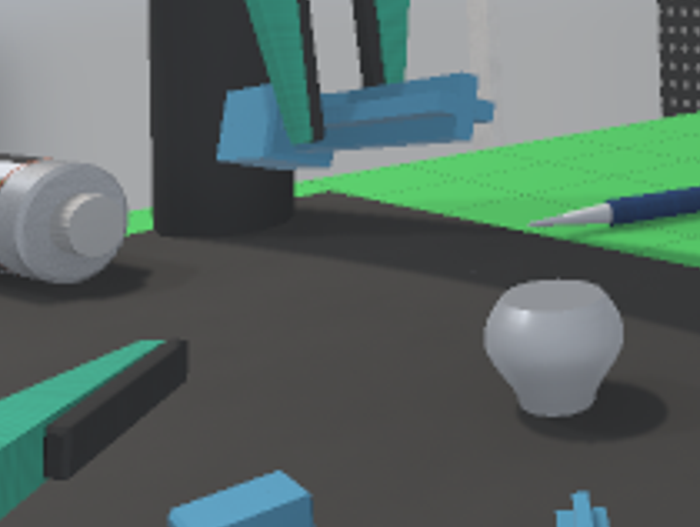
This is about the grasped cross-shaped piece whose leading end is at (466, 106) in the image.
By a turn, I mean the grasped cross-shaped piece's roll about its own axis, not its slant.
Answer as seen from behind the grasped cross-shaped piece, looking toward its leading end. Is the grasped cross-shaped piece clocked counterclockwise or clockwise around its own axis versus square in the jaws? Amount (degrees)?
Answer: 14.6° counterclockwise
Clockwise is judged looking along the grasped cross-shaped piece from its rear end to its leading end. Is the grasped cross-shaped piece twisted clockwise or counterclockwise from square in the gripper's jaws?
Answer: counterclockwise
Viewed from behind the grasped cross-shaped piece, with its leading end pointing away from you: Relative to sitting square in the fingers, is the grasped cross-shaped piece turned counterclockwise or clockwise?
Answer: counterclockwise
